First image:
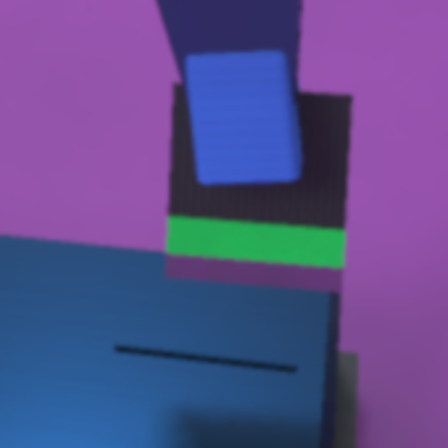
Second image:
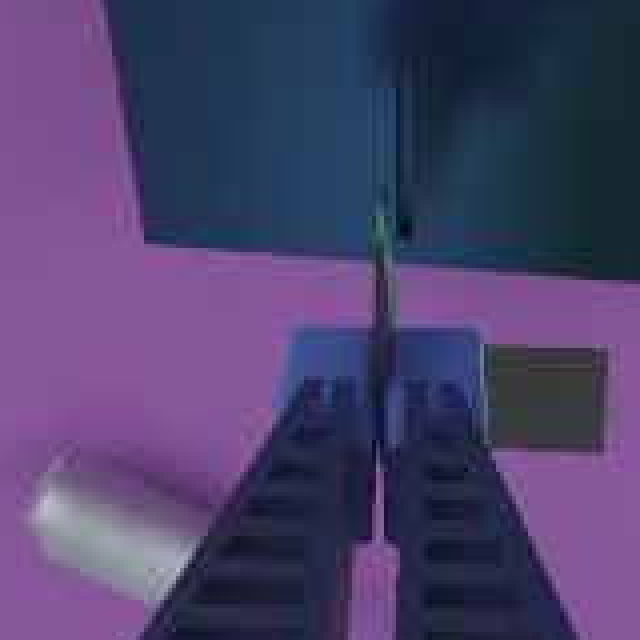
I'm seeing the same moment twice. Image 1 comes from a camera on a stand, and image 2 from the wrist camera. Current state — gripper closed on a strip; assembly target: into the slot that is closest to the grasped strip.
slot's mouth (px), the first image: (204, 358)
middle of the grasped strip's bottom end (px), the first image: (252, 283)
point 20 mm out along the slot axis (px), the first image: (208, 243)
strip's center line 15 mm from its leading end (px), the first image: (257, 191)
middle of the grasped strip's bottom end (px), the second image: (391, 268)
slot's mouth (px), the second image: (405, 159)
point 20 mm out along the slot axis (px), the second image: (385, 257)
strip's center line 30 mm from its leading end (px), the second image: (382, 446)
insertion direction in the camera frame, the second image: [0.12, -0.66, 0.74]
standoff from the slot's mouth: 14 mm
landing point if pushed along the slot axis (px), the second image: (404, 201)
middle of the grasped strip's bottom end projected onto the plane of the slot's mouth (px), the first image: (249, 364)

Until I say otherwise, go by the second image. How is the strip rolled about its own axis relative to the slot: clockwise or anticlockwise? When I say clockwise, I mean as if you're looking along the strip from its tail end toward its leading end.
anticlockwise

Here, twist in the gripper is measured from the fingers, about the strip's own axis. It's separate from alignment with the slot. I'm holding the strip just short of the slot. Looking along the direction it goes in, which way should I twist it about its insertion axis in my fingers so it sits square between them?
Clockwise

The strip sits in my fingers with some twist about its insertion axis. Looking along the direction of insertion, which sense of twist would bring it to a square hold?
Clockwise

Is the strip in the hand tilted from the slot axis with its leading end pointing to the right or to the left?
left

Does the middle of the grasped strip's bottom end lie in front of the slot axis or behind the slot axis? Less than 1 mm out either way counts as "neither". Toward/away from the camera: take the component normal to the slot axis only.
behind

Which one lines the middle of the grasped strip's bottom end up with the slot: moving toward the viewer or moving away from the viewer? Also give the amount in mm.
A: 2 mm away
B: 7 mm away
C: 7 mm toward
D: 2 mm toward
C

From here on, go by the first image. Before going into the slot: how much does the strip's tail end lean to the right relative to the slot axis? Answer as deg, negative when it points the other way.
1

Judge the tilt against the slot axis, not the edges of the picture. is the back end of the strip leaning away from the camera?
yes

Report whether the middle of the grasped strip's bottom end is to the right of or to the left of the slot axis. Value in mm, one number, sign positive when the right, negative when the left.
7
